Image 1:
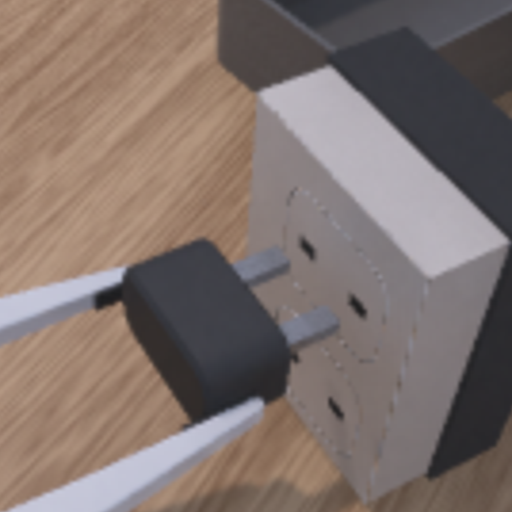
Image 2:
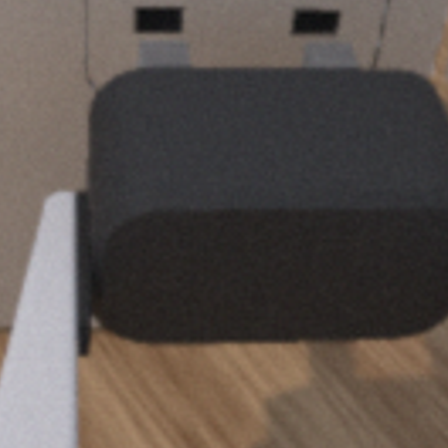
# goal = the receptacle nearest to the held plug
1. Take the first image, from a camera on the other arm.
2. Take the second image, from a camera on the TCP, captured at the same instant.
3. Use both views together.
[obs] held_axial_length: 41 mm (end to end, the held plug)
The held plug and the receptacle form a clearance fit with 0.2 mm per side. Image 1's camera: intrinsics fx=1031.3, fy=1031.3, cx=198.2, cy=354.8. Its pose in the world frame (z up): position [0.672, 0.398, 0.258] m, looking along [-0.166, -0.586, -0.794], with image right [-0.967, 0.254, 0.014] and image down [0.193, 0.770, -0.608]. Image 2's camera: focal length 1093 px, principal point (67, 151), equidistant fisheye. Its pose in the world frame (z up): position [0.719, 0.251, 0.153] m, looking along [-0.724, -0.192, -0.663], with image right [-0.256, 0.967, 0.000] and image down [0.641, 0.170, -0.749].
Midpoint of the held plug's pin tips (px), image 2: (244, 51)
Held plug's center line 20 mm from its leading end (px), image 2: (265, 150)
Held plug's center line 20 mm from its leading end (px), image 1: (237, 317)
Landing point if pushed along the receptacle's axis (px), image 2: (238, 21)
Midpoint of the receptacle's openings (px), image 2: (238, 21)
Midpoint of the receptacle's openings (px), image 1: (332, 276)
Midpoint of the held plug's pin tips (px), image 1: (308, 287)
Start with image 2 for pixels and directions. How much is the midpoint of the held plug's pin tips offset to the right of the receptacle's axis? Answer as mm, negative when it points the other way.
0.0
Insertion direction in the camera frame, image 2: [0.00, -0.66, 0.75]
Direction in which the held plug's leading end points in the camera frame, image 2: [0.00, -0.66, 0.75]
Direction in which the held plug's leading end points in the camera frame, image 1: [0.87, -0.38, 0.31]
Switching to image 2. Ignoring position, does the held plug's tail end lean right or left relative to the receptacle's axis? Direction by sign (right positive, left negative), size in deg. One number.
0
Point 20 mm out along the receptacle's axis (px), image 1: (263, 306)
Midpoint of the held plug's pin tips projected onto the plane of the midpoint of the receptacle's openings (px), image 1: (332, 276)
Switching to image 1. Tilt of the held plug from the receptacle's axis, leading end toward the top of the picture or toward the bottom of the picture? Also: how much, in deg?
0 deg
